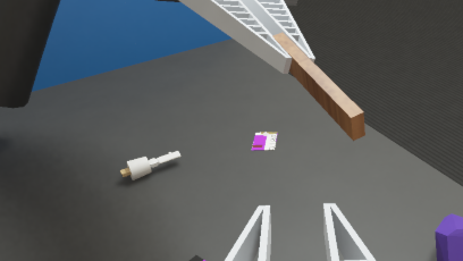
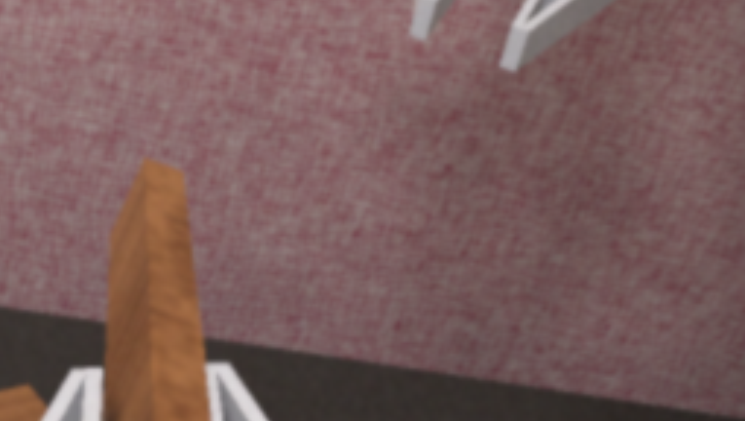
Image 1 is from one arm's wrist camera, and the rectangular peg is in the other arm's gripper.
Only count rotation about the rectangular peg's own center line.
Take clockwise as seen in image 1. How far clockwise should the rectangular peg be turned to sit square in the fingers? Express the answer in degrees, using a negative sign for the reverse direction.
24
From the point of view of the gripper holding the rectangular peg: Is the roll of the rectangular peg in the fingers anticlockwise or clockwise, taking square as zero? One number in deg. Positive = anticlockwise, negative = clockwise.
-24
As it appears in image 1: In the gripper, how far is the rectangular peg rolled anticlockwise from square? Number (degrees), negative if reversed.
24
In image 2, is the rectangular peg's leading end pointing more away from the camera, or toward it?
away
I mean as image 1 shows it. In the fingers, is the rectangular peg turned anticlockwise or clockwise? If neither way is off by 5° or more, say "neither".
anticlockwise
